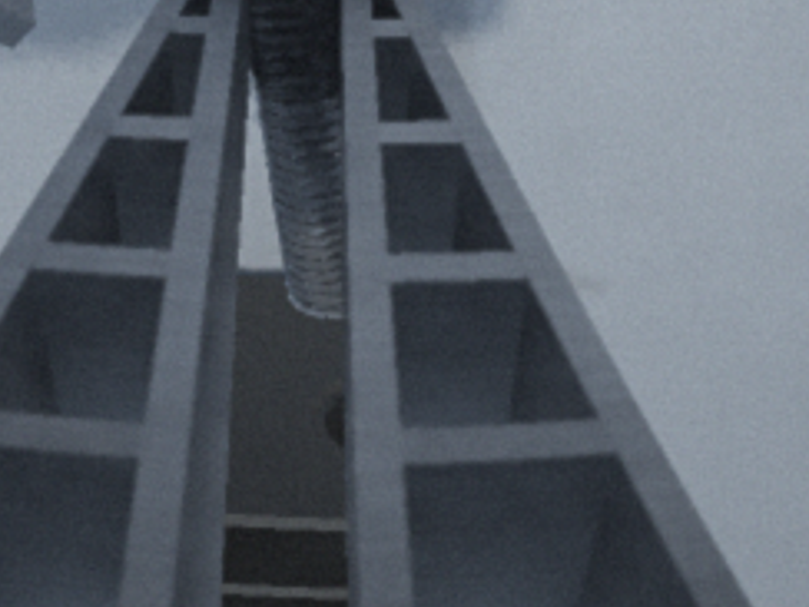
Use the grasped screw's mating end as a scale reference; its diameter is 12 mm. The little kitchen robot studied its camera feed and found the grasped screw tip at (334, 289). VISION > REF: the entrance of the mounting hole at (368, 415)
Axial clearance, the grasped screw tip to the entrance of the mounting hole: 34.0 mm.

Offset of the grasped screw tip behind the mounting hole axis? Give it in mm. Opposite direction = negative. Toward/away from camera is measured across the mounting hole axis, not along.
-5.4
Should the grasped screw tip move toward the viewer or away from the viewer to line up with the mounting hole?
away
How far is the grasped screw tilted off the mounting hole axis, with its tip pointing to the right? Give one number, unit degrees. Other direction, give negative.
+6
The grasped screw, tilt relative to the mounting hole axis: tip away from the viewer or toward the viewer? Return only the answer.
toward
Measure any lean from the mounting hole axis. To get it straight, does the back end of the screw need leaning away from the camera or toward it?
Toward the camera
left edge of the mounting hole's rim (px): (324, 414)
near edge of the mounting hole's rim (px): (368, 448)
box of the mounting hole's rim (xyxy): [325, 384, 412, 448]
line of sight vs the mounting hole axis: 38°
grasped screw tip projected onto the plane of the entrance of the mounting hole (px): (333, 443)
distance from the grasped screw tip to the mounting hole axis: 7.3 mm
